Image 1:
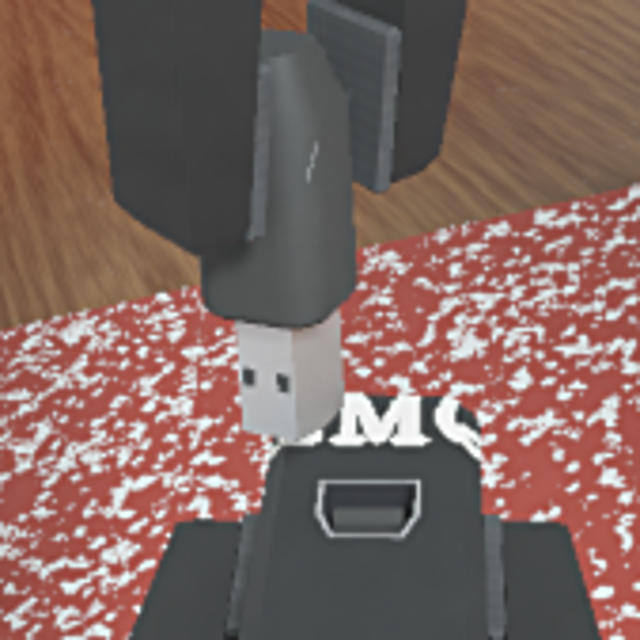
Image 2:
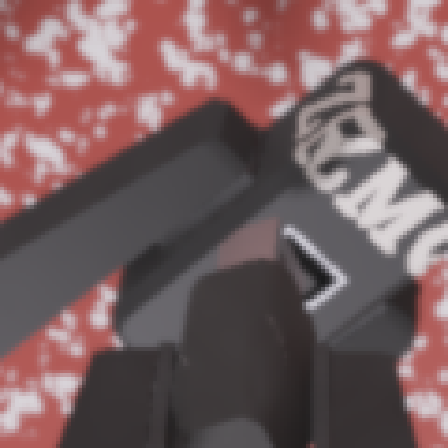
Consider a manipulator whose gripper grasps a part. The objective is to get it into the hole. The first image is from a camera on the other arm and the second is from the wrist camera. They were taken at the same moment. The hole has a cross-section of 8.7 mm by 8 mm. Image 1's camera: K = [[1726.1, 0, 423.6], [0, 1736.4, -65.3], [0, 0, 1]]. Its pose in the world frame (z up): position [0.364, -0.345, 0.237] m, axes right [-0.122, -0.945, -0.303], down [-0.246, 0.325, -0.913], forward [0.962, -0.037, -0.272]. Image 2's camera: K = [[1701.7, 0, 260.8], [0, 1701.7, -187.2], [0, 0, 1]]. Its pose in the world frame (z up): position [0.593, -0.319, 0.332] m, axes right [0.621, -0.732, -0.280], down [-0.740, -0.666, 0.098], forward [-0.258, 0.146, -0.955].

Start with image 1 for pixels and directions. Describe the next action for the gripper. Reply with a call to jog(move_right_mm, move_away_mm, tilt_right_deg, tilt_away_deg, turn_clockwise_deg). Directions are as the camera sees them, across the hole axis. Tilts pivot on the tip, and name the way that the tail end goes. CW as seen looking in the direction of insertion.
jog(7.1, -3.5, 2, -3, -23)
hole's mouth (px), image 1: [368, 508]
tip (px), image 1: [289, 418]
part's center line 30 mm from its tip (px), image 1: [269, 109]
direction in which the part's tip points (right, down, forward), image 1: [0.04, 0.97, 0.24]
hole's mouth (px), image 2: [291, 275]
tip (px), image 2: [260, 255]
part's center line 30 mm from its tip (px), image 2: [240, 419]
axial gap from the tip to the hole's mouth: 7.4 mm
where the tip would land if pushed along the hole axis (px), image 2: [265, 219]
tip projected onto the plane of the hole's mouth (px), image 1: [290, 488]
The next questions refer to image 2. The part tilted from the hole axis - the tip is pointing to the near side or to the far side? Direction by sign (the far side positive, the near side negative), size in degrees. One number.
3.7
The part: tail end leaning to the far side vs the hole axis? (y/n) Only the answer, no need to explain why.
no
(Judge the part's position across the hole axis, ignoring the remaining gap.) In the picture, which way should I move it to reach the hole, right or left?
right
